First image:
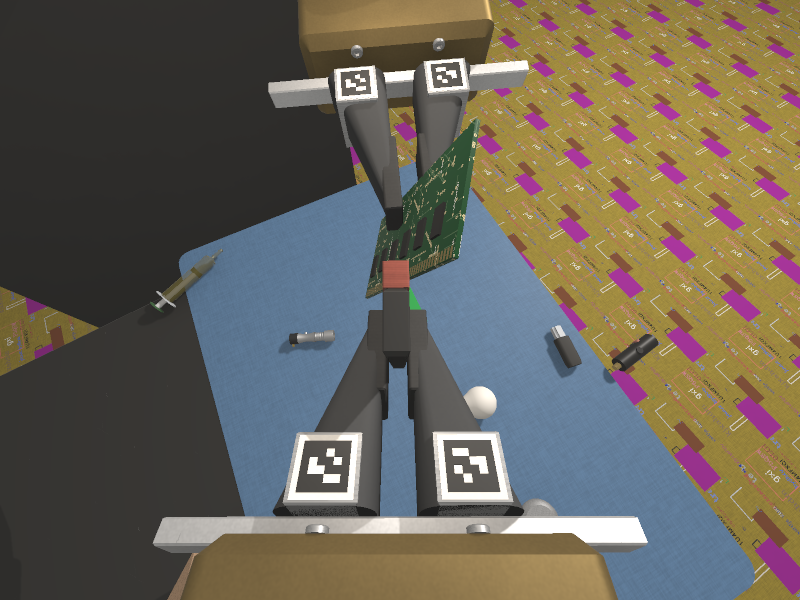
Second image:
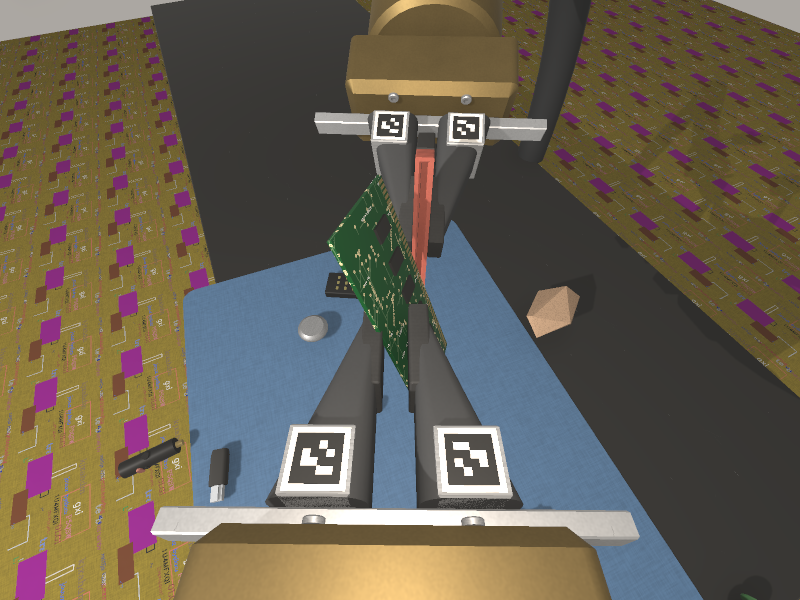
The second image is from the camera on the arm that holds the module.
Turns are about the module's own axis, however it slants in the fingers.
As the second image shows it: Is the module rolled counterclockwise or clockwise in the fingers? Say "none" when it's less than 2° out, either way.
Counterclockwise

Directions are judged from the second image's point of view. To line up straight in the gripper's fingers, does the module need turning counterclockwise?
No

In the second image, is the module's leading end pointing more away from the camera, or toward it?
Away

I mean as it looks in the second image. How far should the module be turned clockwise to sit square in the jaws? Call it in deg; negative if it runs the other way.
20.9
